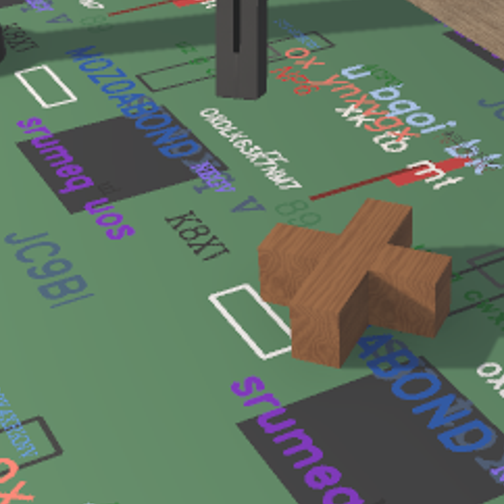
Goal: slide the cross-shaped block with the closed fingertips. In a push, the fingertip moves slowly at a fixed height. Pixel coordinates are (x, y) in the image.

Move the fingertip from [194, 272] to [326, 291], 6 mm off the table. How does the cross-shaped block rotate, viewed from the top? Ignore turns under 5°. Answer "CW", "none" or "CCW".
none

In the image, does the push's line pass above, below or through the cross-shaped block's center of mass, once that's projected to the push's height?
Through it

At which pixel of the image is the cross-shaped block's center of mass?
[354, 279]

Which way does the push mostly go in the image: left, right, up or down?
right
